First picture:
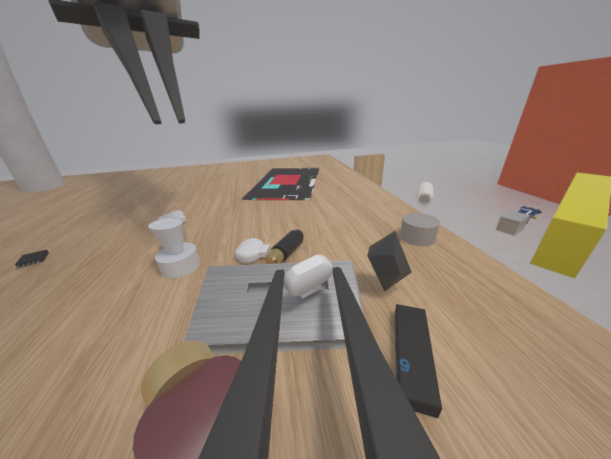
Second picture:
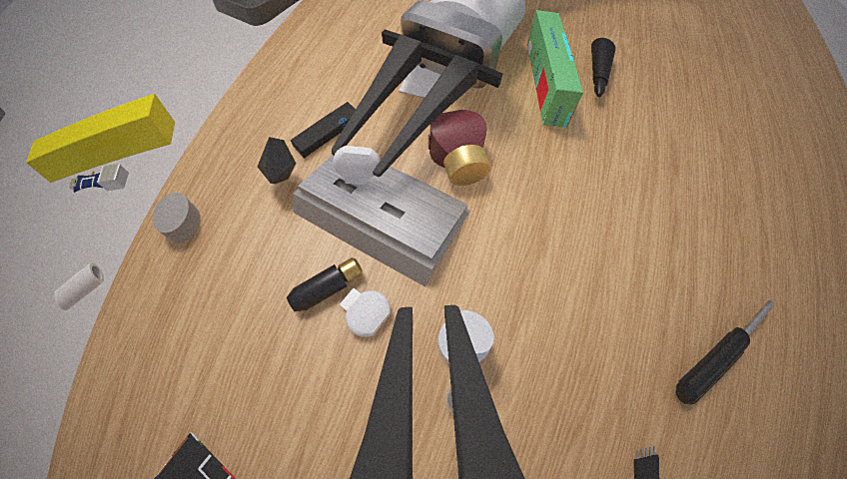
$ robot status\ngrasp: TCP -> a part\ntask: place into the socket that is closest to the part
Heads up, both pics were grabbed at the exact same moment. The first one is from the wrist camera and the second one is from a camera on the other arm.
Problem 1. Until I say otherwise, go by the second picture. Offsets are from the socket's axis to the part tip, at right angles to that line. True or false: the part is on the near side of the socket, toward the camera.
False
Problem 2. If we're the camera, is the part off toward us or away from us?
away from us
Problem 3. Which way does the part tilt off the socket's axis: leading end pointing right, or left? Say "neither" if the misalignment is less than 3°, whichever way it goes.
neither
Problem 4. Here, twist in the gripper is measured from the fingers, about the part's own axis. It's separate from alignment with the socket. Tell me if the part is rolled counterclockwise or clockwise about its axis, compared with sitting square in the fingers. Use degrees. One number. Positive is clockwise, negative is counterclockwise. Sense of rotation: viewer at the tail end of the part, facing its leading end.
-29
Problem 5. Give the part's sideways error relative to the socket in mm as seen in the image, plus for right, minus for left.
+7 mm
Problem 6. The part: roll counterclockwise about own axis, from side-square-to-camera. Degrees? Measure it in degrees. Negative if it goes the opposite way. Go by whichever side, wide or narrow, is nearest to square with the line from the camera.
-4
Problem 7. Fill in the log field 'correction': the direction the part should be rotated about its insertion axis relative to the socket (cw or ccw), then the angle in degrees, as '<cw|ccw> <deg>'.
cw 29
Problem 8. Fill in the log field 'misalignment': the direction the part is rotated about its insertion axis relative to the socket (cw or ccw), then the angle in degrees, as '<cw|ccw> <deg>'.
ccw 29
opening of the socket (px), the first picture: [316, 284]
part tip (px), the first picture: [309, 290]
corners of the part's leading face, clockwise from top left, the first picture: [298, 292], [315, 283], [320, 289], [302, 298]
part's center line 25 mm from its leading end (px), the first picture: [308, 268]
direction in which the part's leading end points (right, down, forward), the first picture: [0.03, 0.70, 0.71]
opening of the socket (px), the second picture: [345, 185]
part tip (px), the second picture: [355, 181]
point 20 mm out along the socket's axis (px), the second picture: [345, 164]
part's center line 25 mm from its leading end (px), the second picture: [357, 154]
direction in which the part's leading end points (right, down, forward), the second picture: [-0.16, 0.60, 0.78]
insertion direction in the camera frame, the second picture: [-0.16, 0.60, 0.78]
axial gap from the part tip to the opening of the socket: 2 mm
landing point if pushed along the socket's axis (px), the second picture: [355, 184]
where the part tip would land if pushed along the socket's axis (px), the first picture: [309, 292]
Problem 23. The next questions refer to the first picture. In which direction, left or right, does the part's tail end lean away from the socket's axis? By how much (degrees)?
0°
